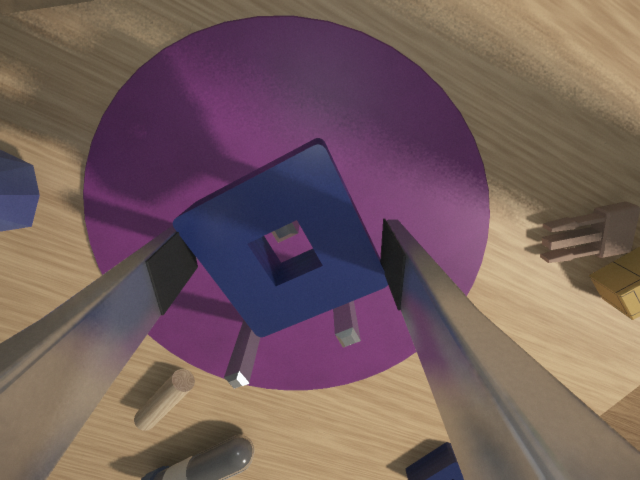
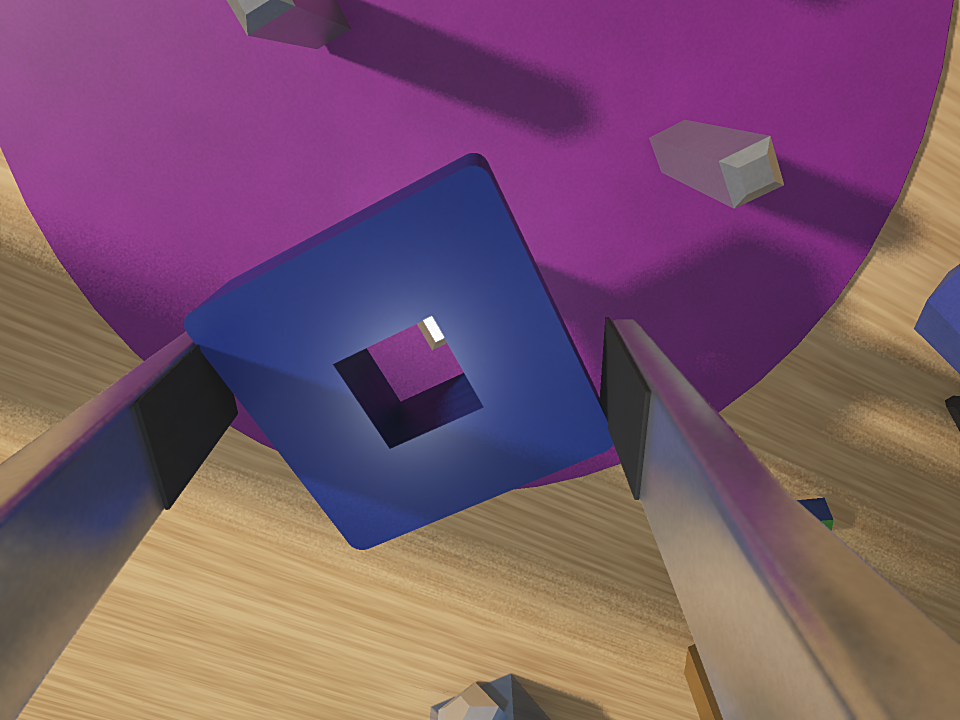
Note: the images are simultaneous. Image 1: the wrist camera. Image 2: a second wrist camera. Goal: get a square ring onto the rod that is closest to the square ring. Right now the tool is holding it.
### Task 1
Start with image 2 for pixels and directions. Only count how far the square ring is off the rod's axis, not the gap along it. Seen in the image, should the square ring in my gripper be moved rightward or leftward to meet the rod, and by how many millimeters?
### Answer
Rightward, 3.4 mm

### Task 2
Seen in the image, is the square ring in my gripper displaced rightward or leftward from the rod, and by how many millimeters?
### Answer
Leftward, 3.4 mm

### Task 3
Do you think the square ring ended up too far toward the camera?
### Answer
No

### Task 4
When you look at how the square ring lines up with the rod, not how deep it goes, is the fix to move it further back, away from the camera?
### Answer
No

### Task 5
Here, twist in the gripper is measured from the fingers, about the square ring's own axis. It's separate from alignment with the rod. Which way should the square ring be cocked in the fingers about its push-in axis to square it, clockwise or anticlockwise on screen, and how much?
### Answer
clockwise, 25°

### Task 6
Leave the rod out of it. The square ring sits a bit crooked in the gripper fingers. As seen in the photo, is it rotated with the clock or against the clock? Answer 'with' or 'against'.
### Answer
against

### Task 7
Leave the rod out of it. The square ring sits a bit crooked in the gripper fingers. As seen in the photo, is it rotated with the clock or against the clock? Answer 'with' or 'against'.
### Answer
against
